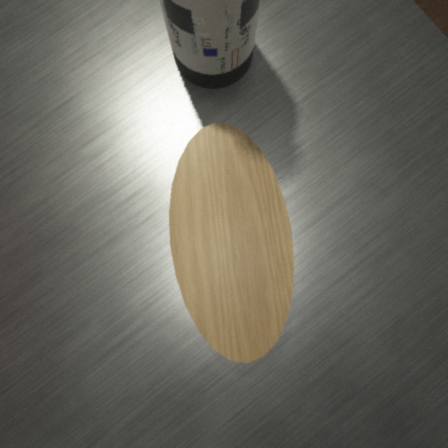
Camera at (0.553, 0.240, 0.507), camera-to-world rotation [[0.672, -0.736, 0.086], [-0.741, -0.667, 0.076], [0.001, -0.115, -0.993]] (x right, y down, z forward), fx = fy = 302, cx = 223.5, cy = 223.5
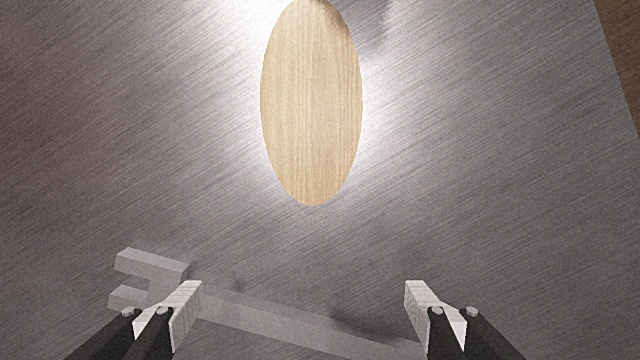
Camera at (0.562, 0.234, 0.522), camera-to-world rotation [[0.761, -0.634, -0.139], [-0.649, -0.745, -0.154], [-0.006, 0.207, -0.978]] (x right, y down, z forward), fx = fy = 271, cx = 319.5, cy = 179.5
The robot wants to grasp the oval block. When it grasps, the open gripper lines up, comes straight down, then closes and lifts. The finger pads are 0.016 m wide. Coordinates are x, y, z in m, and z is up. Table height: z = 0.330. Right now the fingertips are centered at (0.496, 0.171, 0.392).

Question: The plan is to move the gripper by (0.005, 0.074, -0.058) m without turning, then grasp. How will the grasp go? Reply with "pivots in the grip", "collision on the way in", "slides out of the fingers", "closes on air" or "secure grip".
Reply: collision on the way in

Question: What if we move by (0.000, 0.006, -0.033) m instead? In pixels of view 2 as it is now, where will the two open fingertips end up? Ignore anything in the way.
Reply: (218, 256) and (384, 256)

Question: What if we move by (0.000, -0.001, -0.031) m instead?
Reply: (224, 264) and (390, 264)

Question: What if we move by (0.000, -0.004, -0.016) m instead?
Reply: (219, 281) and (400, 281)

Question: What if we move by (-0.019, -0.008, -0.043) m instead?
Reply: (219, 279) and (372, 279)

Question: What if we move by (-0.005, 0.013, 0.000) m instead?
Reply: (179, 282) and (382, 282)

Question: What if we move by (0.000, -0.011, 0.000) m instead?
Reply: (217, 307) and (416, 307)
